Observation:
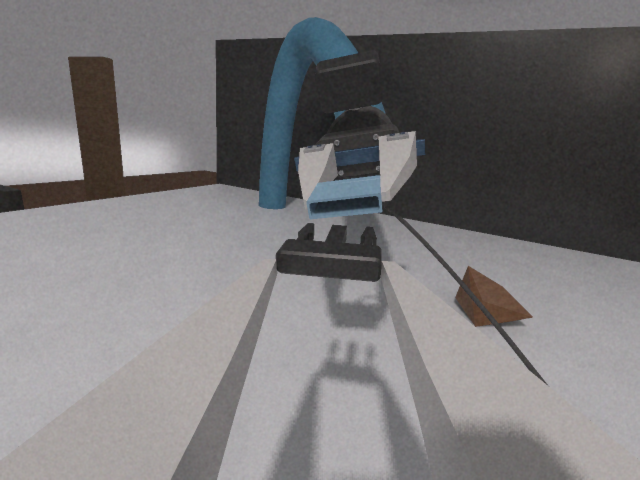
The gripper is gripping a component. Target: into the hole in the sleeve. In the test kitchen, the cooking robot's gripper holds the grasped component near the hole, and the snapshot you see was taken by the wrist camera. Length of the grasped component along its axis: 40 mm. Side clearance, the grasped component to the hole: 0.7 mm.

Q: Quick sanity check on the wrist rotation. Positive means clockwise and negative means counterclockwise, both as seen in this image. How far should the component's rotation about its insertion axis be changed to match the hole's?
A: -9°
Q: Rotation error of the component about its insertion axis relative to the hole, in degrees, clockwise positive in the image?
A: +9
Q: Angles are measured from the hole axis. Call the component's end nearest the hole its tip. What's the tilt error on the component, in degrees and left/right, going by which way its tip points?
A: 2° right
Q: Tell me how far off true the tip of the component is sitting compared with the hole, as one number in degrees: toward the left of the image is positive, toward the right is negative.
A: -2°
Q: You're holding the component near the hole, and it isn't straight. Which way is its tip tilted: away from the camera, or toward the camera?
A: away
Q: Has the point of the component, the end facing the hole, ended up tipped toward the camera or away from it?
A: Away from it
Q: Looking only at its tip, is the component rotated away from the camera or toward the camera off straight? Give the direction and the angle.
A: Away from the camera, 5°
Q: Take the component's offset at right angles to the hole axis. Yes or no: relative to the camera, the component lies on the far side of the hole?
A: Yes
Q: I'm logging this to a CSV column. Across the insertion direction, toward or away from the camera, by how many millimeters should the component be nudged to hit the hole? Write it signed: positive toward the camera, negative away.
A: 5
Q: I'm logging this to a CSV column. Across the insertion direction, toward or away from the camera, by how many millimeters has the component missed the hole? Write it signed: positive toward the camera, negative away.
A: -5
